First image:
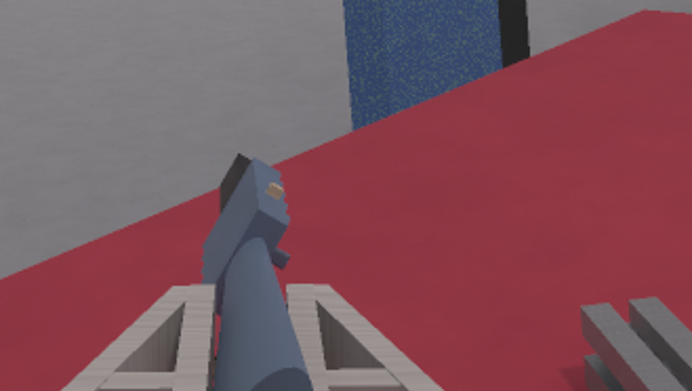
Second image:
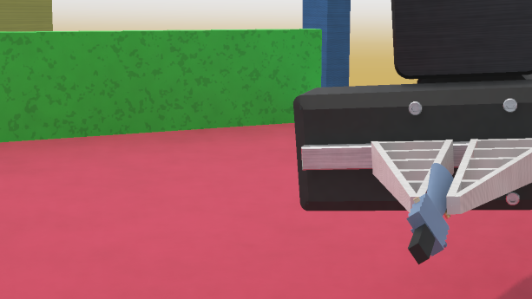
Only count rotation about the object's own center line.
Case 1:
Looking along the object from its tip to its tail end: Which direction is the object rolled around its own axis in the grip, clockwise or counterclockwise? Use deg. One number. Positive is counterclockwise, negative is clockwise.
30.6

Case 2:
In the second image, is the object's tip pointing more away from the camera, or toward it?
toward

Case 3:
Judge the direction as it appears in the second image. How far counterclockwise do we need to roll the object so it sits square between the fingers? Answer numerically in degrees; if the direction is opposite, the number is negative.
-30.6

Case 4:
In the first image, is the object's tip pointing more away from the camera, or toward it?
away
